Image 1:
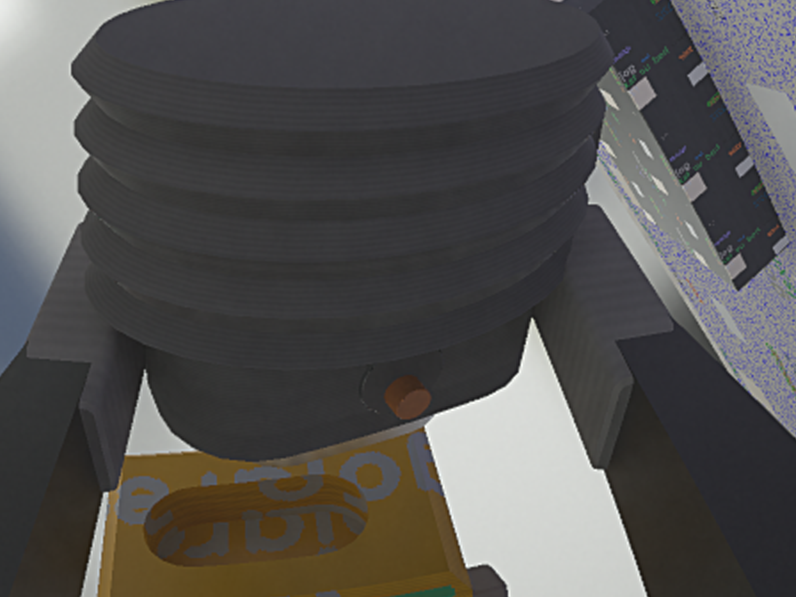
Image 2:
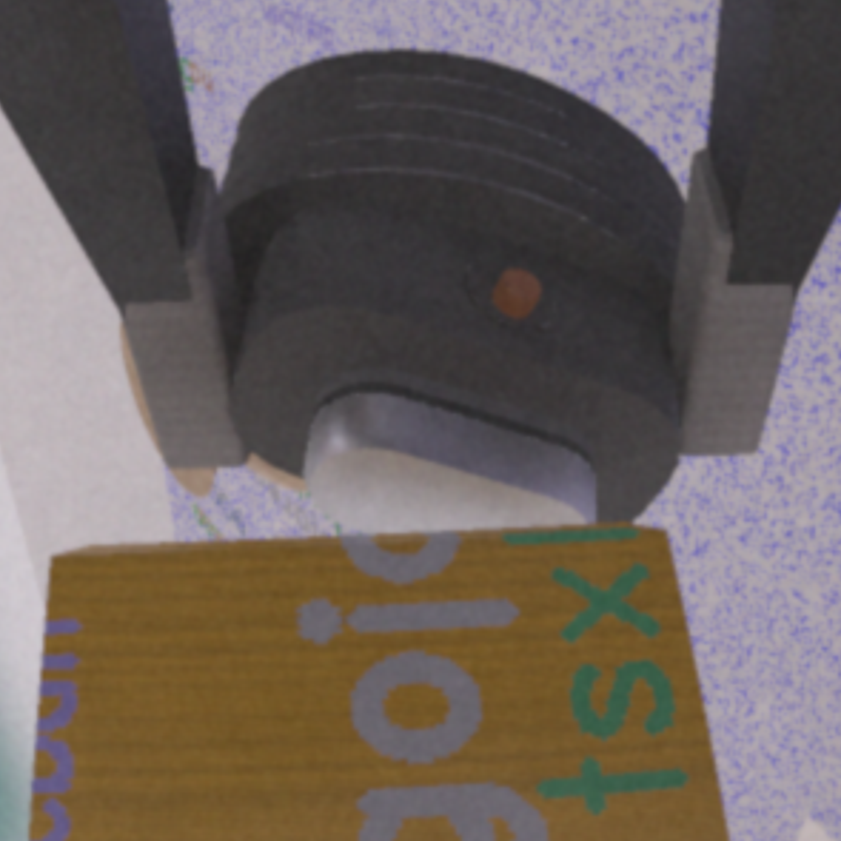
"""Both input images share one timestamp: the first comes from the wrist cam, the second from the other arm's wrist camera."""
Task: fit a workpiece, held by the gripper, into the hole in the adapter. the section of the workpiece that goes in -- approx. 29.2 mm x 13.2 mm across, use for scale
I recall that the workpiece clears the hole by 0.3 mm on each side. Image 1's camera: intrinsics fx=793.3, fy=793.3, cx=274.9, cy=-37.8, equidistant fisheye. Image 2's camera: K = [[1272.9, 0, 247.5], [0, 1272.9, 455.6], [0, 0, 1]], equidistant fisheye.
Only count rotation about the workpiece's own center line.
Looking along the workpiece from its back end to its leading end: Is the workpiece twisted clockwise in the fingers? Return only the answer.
no

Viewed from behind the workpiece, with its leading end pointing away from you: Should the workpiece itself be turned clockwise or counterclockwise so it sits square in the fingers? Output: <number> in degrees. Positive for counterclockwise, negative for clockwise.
-23

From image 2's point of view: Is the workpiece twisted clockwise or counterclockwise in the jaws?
clockwise

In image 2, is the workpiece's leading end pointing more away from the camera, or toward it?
toward
